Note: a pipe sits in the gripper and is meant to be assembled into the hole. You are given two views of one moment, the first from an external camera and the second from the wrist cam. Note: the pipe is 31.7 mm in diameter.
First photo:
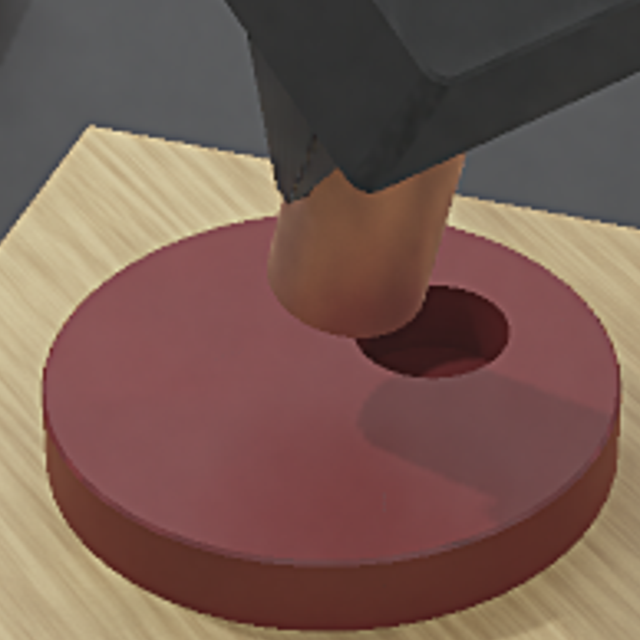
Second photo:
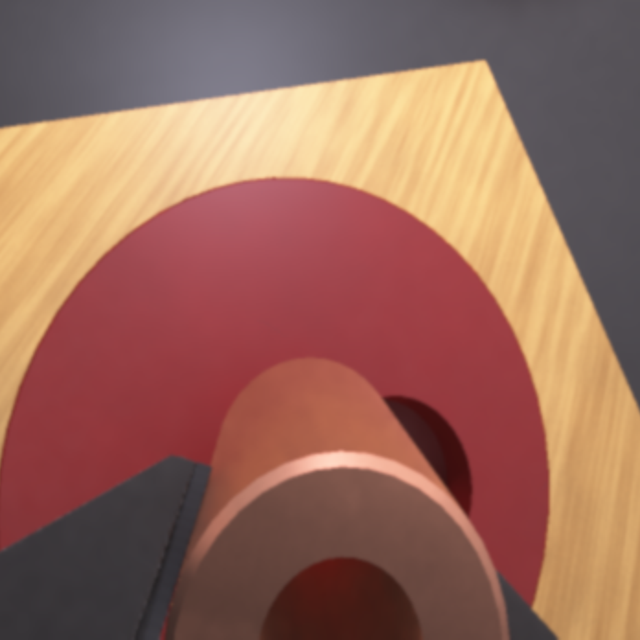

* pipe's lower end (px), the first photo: (346, 276)
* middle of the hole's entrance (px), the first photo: (431, 330)
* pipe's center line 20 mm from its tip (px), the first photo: (364, 208)
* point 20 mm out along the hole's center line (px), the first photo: (432, 251)
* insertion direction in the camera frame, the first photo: [-0.02, 0.82, 0.57]
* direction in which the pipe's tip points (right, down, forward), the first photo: [-0.20, 0.68, 0.71]
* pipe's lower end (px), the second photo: (307, 456)
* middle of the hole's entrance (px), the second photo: (400, 480)
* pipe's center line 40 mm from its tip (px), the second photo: (329, 583)
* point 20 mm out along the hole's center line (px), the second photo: (429, 487)
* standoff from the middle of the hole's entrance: 25.9 mm
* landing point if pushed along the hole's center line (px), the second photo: (291, 452)
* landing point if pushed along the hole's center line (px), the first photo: (347, 380)

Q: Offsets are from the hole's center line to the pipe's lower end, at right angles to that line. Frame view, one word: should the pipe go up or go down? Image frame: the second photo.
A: down

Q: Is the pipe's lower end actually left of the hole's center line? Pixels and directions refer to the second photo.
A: yes

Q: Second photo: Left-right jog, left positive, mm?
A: -23.3 mm

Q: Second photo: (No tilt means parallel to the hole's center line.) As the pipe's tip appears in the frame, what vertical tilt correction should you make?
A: Tip tilted down

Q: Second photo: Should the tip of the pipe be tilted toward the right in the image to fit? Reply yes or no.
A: no

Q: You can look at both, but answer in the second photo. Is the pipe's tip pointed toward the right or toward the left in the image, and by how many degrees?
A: Toward the right, 4°
